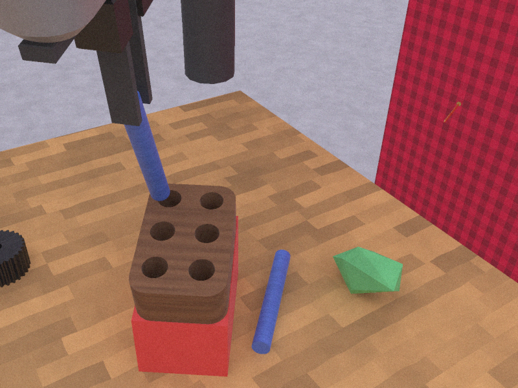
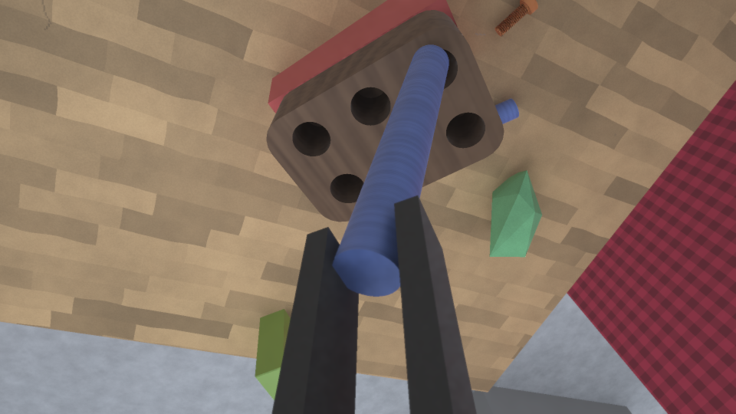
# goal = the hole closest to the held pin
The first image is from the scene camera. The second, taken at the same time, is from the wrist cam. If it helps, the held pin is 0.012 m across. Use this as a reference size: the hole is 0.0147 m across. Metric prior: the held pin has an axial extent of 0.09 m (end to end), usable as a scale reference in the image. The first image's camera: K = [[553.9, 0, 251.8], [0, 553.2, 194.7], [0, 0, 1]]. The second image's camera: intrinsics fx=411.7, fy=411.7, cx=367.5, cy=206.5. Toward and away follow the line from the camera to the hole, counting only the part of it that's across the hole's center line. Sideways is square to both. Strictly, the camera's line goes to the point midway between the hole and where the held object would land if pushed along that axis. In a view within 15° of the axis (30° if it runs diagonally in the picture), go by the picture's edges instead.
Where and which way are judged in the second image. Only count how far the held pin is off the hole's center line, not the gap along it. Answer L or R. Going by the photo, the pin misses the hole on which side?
L

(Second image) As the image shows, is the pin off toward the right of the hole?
No

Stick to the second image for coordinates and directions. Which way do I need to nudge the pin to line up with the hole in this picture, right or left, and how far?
Right, 0.9 mm

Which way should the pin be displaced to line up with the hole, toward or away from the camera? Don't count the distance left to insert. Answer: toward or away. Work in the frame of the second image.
away

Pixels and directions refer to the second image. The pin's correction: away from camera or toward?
Away from the camera.

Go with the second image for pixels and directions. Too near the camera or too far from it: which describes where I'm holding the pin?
Too near the camera.

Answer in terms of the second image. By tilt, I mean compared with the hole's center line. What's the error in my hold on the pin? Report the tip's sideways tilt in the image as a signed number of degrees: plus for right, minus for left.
14.0°

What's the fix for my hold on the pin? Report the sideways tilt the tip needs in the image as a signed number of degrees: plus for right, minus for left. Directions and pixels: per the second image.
-14.0°
